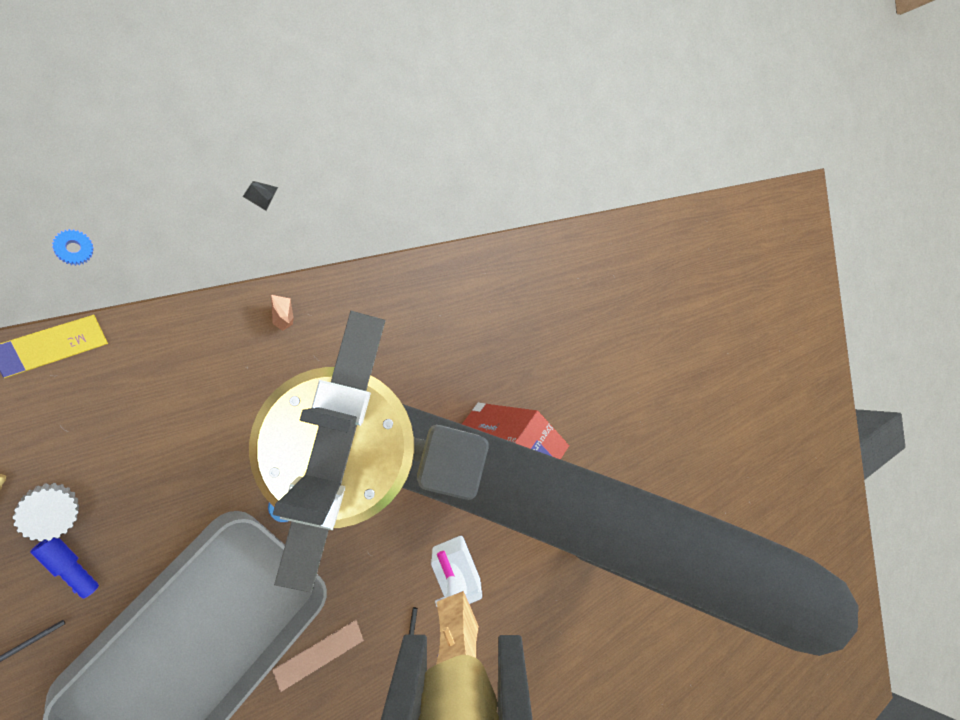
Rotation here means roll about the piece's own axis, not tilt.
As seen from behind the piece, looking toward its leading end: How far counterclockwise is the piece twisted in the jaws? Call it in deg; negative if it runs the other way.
22
